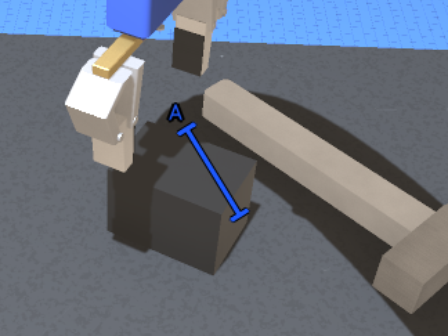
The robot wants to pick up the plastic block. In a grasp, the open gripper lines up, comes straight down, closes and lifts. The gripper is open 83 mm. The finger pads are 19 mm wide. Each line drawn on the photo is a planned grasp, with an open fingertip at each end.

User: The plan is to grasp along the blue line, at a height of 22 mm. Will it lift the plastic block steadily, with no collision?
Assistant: No.
